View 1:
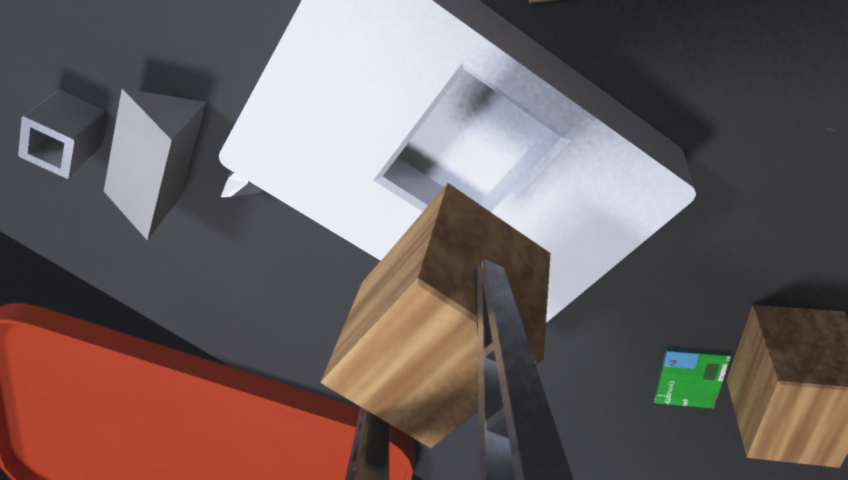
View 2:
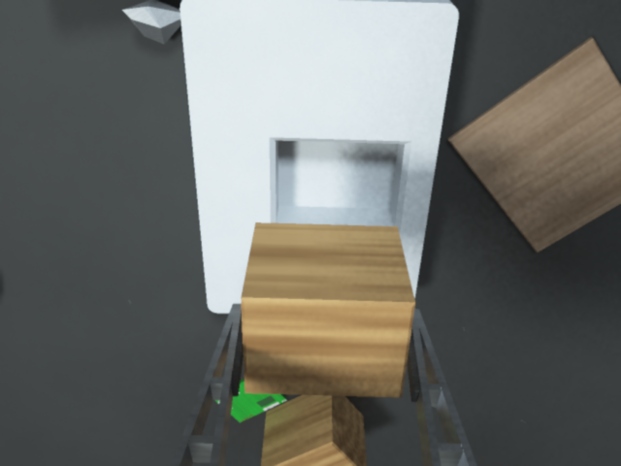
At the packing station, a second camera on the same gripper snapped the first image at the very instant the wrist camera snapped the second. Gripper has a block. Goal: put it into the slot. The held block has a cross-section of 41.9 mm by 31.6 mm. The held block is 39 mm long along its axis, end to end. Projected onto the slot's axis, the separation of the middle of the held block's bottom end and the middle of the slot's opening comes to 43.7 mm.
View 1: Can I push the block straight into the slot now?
Not yet. Swing the block's rear end 2° right, pivoting on its leading end. Move the block 0.61 cm closer to the camera. Then push it straight in.
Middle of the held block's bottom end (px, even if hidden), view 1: (451, 266)
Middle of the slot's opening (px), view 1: (467, 161)
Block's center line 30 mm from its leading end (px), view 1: (431, 346)
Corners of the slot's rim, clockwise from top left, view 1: (463, 72), (561, 140), (470, 236), (381, 179)
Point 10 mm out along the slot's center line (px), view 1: (464, 178)
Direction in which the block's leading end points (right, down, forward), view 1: [0.20, -0.57, 0.80]
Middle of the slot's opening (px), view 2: (337, 189)
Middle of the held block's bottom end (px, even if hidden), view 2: (324, 267)
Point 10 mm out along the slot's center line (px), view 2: (338, 202)
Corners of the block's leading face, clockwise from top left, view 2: (258, 223), (394, 227), (385, 308), (260, 304)
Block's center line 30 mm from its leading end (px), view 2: (325, 330)
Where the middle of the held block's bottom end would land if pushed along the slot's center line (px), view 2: (324, 197)
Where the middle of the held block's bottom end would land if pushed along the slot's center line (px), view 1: (468, 178)

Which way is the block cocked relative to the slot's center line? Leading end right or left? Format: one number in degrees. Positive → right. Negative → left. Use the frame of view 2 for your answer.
0

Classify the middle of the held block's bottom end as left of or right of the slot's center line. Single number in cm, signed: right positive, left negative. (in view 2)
-0.51

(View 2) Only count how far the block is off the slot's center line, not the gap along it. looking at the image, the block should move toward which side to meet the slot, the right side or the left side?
the right side

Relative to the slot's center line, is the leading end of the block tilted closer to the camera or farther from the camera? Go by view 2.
Farther
